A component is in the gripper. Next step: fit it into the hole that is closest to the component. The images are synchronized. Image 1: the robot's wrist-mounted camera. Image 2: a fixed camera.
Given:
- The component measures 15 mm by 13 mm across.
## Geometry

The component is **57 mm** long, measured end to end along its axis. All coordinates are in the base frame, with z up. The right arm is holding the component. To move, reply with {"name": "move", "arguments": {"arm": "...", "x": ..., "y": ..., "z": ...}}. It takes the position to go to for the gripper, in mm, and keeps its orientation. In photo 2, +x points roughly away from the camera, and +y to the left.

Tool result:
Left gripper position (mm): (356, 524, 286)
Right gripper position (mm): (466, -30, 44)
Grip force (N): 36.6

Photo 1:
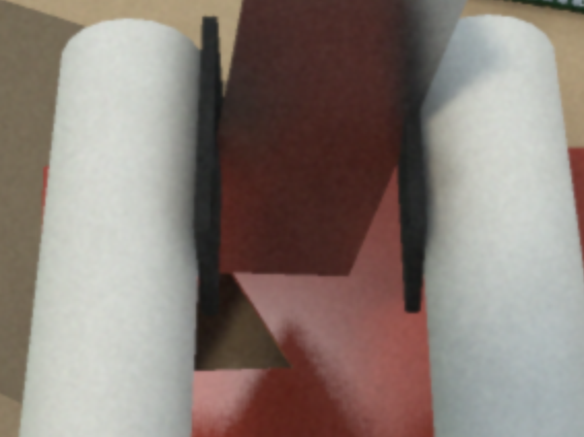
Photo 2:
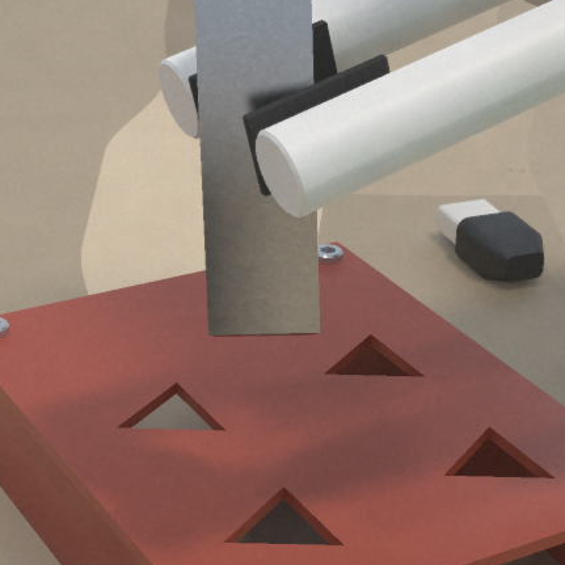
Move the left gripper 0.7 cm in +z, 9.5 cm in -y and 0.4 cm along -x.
{"name": "move", "arguments": {"arm": "left", "x": 352, "y": 429, "z": 293}}

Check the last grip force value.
36.6 N

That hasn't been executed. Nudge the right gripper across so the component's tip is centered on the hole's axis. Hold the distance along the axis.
{"name": "move", "arguments": {"arm": "right", "x": 460, "y": -33, "z": 44}}
